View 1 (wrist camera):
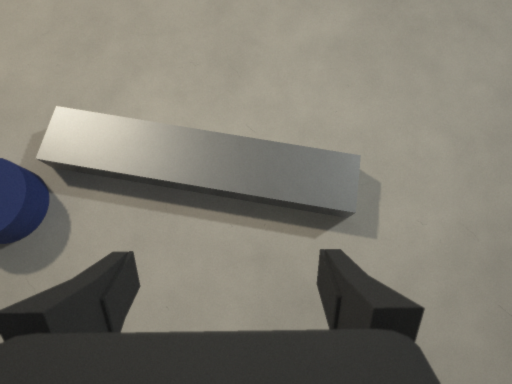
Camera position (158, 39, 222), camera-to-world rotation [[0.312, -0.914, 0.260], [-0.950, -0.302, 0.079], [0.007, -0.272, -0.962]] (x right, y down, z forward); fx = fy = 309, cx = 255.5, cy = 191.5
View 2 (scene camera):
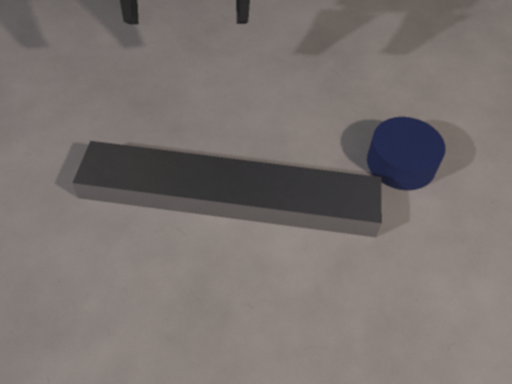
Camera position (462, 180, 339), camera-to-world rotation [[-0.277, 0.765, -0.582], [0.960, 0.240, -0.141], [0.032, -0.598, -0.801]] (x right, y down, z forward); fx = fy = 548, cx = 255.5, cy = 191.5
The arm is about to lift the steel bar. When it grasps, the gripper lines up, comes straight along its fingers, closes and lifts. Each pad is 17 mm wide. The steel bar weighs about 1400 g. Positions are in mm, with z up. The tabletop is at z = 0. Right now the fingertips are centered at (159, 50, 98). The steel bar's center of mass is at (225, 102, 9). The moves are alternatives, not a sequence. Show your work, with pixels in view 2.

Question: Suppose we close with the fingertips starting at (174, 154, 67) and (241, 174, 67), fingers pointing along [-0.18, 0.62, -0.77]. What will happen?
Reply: Open fingertips: (321, 102) and (330, 180)
Their height above the table: 67 mm
Way in: clear.
Between the pads: nothing. They close 55 mm short of it.
Answer: The fingers miss it, and close on air.

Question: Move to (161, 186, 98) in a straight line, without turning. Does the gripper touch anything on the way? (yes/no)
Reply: Path of the gripper's tip: (187, 23) to (376, 65)
Height above the table: 98 mm to 98 mm
Nothing is in the way.
Answer: no

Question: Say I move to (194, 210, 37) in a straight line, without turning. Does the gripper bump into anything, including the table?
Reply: Path of the gripper's tip: (187, 23) to (385, 168)
Height above the table: 98 mm to 37 mm
Nothing is in the way.
Answer: No
